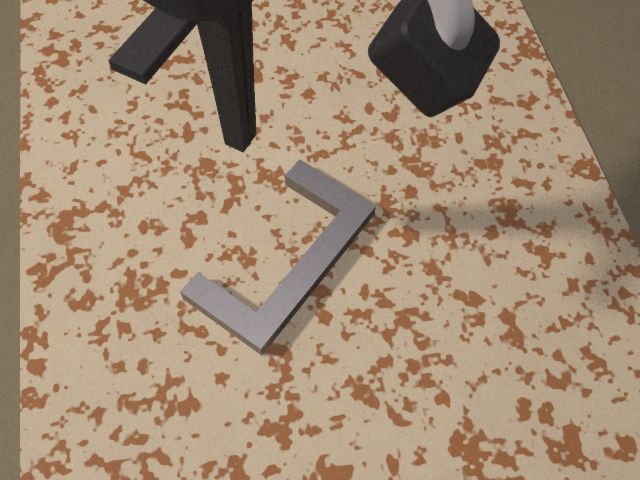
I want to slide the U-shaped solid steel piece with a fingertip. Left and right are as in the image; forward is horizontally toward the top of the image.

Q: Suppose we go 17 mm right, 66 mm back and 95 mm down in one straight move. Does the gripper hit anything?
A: Yes
